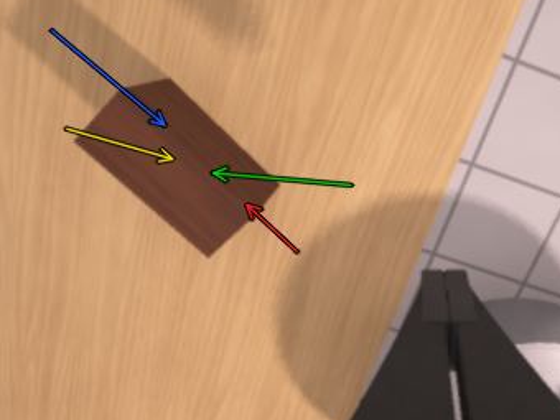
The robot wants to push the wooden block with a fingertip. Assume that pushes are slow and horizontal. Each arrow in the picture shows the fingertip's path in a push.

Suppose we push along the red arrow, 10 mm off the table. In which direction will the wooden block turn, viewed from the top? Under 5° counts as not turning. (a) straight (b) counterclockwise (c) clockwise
a
